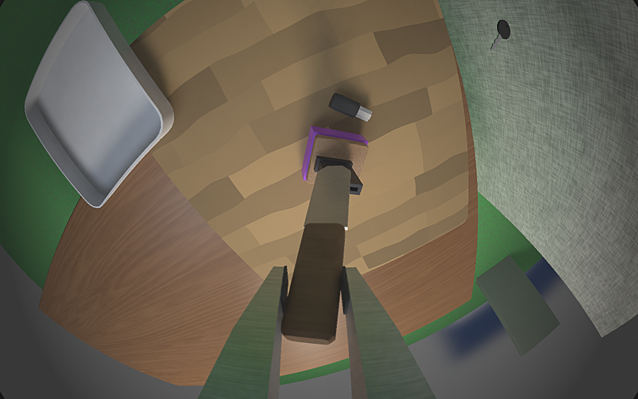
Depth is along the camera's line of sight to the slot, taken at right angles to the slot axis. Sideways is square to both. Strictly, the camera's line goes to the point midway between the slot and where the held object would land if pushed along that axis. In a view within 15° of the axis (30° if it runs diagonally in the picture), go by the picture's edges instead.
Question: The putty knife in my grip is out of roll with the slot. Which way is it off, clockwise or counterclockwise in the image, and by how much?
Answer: Counterclockwise, by 20°.
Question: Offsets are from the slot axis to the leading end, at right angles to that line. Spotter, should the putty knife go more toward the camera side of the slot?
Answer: No
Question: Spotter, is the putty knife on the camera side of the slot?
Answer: Yes
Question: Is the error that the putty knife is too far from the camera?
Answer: No
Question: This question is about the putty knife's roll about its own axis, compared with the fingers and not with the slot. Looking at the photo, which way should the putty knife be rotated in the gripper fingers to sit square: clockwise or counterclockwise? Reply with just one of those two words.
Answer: clockwise
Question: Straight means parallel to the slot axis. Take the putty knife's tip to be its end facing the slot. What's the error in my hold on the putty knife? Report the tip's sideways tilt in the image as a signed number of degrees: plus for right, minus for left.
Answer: 18°
